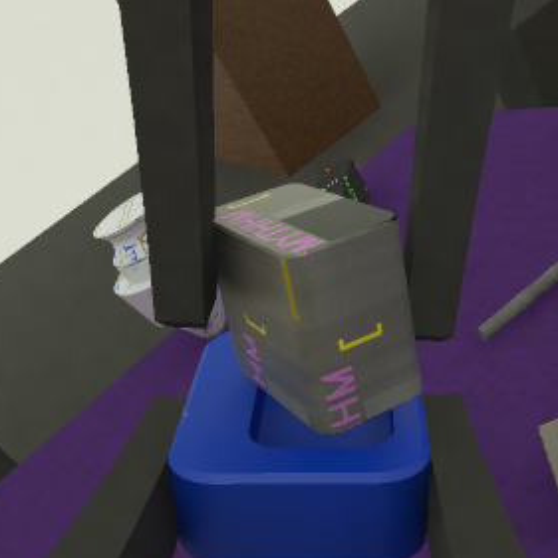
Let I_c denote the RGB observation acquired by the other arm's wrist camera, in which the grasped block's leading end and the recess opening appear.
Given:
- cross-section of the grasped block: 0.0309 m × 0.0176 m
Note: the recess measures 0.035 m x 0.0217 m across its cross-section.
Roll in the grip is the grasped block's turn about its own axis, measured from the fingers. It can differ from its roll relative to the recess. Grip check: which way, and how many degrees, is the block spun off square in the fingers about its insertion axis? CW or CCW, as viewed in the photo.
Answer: CCW 31°
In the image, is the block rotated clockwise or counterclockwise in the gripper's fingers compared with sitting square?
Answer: counterclockwise
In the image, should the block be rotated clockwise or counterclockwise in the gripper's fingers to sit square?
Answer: clockwise
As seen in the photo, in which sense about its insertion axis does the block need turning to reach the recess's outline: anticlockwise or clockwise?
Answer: clockwise
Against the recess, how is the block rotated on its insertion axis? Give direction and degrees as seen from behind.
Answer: Anticlockwise 31°
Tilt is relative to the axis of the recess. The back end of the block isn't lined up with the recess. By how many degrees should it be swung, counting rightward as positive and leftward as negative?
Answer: +9°
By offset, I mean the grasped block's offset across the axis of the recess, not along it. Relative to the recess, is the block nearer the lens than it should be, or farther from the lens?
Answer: Nearer
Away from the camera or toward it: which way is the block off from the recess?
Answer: toward
